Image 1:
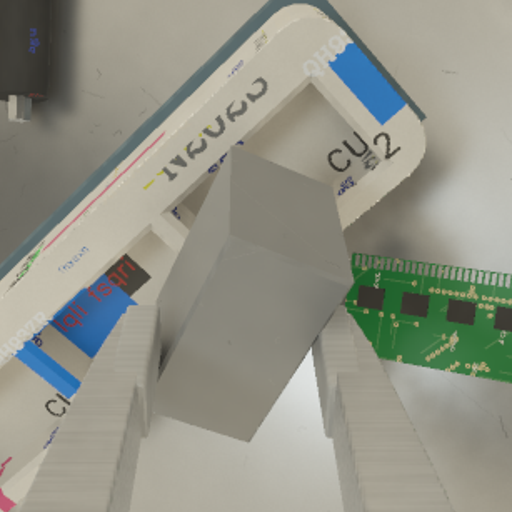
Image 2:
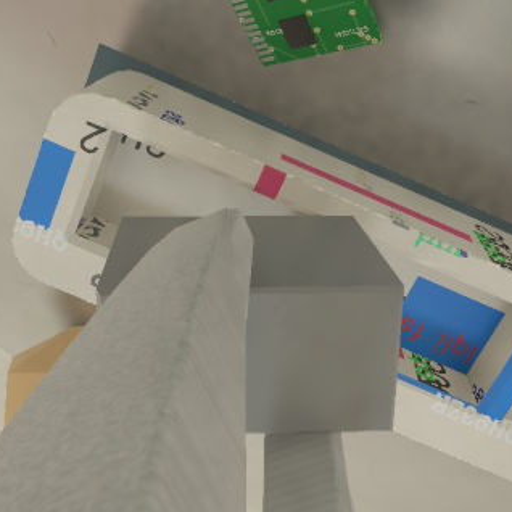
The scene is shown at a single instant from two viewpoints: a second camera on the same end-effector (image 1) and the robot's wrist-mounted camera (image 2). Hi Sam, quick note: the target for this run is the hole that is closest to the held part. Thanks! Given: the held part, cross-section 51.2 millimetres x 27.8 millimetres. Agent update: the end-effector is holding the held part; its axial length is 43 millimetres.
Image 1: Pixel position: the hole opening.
x=274, y=189

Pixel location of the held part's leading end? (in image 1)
x=240, y=244

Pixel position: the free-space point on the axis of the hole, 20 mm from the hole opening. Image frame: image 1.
x=279, y=214

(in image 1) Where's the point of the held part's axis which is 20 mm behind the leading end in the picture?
x=240, y=288

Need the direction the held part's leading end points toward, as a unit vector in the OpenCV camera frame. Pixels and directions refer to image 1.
[0.00, -0.54, 0.84]

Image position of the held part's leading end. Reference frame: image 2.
x=237, y=273

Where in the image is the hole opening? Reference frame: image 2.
x=189, y=228

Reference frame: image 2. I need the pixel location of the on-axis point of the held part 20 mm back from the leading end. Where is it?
x=242, y=309

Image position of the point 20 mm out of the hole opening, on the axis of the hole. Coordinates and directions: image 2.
x=174, y=260

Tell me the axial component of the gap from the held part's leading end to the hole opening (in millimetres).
14.9

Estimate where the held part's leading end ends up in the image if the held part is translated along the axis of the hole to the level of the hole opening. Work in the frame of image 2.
x=243, y=248

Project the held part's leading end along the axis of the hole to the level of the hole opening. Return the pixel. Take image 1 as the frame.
x=239, y=224

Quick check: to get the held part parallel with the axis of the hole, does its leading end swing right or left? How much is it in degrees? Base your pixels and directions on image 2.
7° right

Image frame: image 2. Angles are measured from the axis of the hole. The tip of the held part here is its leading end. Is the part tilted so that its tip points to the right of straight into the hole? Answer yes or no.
no

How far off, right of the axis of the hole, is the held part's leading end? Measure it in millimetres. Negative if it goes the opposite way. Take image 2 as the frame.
14.3

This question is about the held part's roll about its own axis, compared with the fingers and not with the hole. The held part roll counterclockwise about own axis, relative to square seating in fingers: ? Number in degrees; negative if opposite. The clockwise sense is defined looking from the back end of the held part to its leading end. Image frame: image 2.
-24

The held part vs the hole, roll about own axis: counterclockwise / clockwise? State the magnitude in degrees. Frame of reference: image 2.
22° counterclockwise

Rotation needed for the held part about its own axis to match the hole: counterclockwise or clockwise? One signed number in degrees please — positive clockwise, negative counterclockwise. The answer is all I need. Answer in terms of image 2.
22

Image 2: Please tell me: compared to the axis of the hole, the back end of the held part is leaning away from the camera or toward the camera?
Toward

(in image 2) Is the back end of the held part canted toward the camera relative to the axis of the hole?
Yes

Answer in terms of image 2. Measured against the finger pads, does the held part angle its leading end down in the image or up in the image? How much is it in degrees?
0°

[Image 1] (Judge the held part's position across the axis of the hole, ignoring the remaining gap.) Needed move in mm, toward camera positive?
9.4 mm

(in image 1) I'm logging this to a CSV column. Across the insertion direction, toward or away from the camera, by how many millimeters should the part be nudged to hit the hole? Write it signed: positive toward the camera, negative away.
9.4

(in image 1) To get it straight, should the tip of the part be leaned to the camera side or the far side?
Lean it 9° to the far side.

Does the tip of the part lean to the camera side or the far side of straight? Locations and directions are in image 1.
It leans to the camera side, by 9°.
